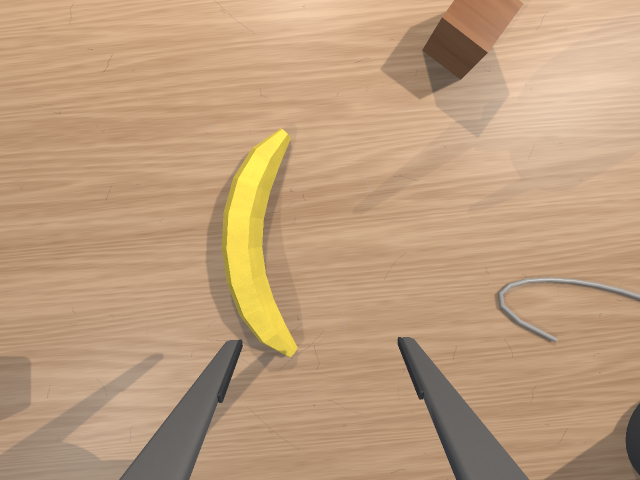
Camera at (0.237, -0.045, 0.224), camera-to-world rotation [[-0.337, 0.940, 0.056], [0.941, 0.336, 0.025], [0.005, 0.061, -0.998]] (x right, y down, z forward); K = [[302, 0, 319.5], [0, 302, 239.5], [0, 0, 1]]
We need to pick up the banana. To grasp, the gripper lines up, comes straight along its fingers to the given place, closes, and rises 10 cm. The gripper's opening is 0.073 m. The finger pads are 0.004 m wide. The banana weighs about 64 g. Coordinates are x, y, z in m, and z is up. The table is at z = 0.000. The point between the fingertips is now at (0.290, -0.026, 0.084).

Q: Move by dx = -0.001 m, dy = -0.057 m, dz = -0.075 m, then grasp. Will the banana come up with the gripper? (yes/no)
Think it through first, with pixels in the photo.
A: Open fingertips: (193, 273) and (295, 271)
Their height above the table: 0.009 m
Way in: clear.
The fingers overlap it by 0.016 m from their tips.
Width at the pads: 0.028 m
Once gripped, the pads press on it about 10° from head-on.
Weight: about 64 g
Center of mass: (253, 246)
The pads can hold that.
Answer: yes

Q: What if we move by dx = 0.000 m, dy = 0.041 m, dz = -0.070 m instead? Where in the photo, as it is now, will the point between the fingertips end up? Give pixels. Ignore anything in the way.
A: (373, 321)

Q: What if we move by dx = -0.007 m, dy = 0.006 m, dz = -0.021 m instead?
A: (334, 317)

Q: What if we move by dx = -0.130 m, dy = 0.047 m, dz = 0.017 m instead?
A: (544, 93)

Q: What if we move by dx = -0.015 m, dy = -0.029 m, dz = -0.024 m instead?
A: (279, 280)

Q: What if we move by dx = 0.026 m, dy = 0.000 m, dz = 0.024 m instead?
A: (298, 424)

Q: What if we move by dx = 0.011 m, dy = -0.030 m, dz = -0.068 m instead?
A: (273, 302)

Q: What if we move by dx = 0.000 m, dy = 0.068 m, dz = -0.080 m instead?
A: (405, 328)

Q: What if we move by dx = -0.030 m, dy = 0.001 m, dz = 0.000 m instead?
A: (343, 282)
